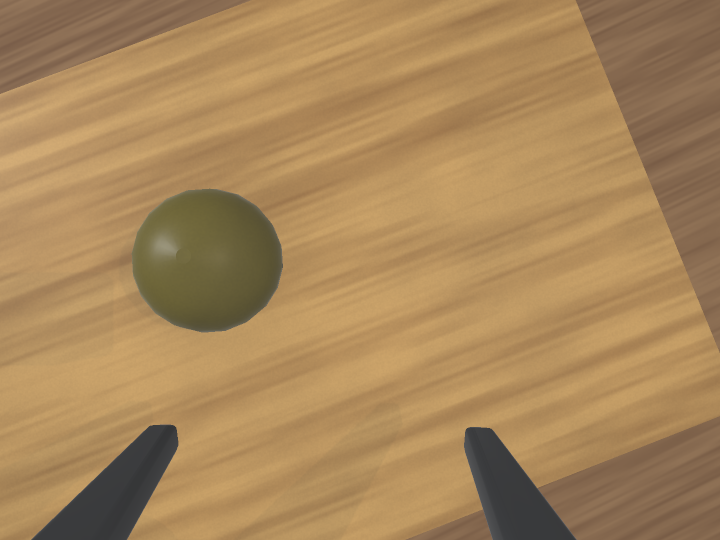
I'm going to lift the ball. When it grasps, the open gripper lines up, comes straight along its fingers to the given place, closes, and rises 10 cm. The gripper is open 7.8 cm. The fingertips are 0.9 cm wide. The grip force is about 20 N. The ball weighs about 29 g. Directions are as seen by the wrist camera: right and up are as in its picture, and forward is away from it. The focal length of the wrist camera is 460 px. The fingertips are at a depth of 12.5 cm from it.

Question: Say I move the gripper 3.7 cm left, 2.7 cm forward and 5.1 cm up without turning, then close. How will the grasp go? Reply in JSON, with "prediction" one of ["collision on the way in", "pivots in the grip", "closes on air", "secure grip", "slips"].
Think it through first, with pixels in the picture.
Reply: Open fingertips: (98, 254) and (333, 255)
Their height above the table: 1.6 cm
Way in: clear.
The fingers overlap it by 2.9 cm from their tips.
Width at the pads: 4.4 cm
Once gripped, the pads press on it head-on.
Weight: about 29 g
Center of mass: (210, 260)
The pads can hold that.
Answer: {"prediction": "secure grip"}

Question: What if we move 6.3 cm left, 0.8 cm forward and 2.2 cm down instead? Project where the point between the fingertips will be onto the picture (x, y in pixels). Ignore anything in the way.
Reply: (103, 502)

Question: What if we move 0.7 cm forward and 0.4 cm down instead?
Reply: (323, 443)

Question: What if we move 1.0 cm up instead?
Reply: (321, 400)

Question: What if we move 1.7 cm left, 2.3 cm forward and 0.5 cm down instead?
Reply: (273, 427)
